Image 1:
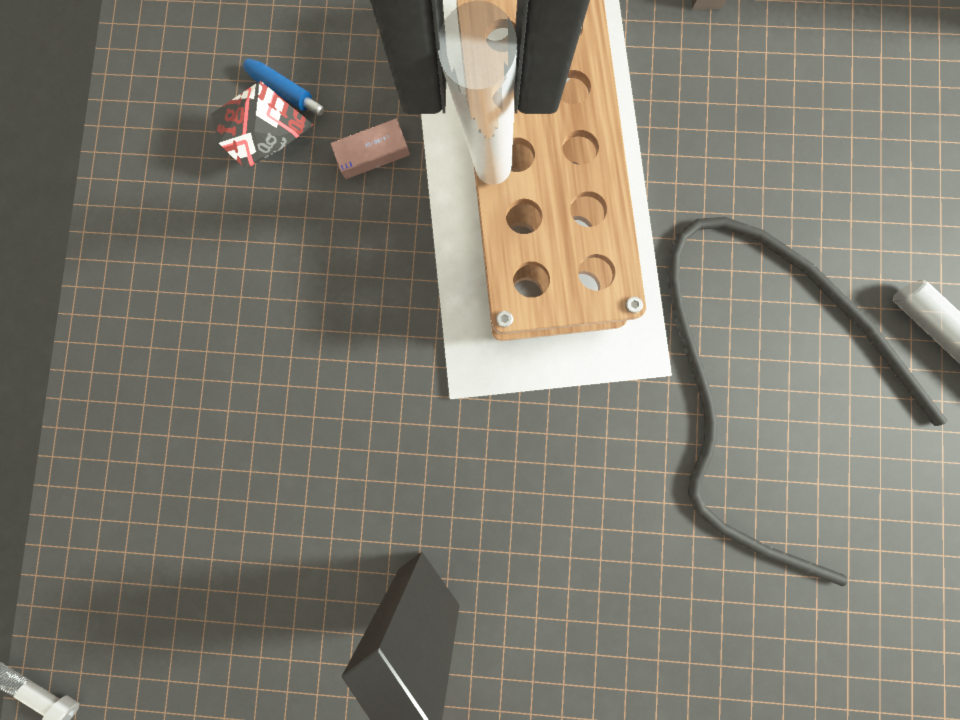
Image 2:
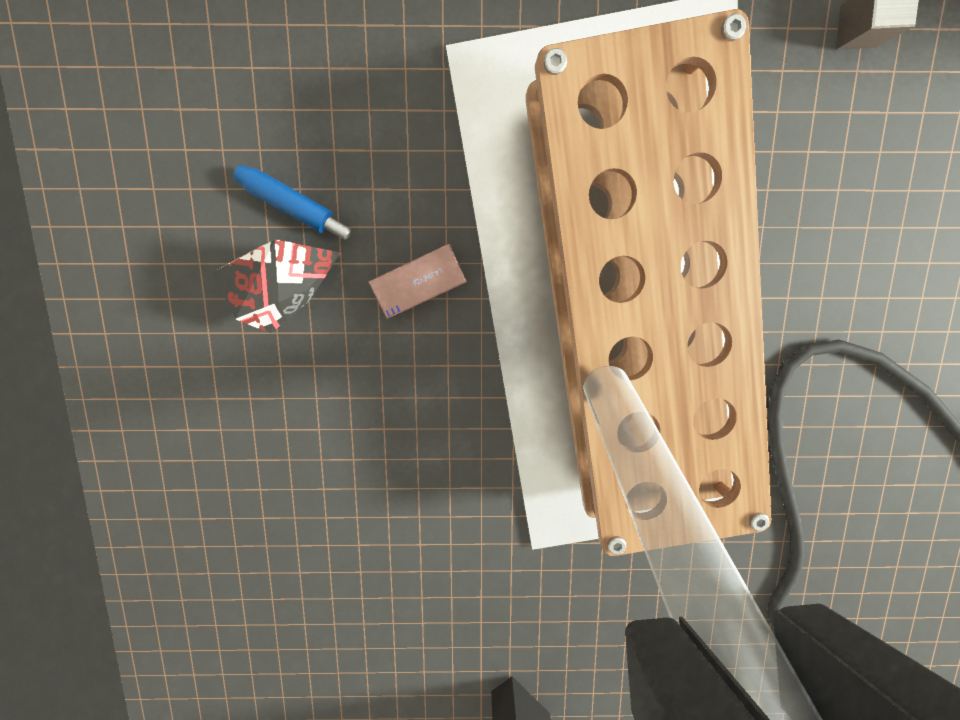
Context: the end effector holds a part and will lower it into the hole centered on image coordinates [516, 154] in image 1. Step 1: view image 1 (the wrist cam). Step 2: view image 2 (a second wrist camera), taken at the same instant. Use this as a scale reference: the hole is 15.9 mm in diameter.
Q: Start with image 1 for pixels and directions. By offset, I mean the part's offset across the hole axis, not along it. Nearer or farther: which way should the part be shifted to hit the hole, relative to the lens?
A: Farther
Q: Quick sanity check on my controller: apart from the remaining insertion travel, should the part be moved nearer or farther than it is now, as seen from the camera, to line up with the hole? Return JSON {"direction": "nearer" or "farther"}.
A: {"direction": "farther"}
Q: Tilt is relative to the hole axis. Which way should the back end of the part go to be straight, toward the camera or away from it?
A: Away from the camera, by 16°.
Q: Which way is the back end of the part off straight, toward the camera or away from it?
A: Toward the camera, by 16°.
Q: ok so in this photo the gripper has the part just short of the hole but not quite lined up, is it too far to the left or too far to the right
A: too far to the left
